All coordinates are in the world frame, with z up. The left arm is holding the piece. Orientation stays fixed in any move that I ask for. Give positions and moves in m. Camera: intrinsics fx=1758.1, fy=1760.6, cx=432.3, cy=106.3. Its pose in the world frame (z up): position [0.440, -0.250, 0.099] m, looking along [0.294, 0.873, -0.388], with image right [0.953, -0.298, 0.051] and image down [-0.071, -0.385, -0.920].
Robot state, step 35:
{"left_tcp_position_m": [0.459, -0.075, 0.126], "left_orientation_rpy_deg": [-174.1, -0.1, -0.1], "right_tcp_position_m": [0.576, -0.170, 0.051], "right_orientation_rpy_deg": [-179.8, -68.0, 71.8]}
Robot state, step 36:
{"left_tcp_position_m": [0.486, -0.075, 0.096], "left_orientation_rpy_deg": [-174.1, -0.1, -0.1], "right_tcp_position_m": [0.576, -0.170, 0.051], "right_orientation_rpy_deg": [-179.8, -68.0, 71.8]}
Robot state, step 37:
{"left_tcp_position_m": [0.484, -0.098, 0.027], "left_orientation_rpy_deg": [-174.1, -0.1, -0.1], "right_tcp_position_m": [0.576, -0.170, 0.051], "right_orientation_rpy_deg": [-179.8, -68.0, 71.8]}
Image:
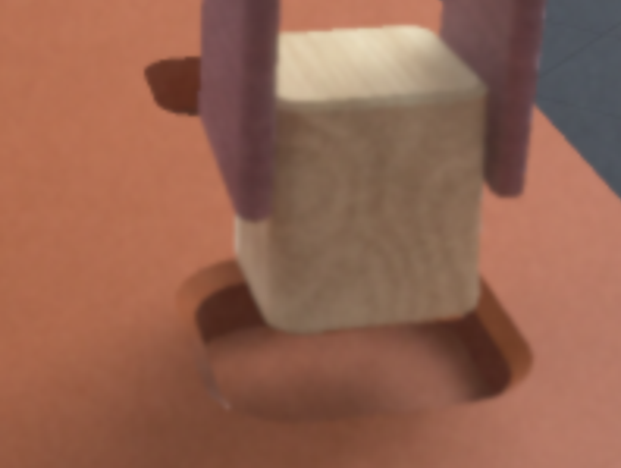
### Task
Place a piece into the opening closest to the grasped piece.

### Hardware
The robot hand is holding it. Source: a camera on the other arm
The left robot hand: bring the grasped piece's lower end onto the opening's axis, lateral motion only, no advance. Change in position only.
[-0.001, -0.002, 0.000]
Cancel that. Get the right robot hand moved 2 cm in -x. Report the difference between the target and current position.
[-0.020, 0.000, 0.000]
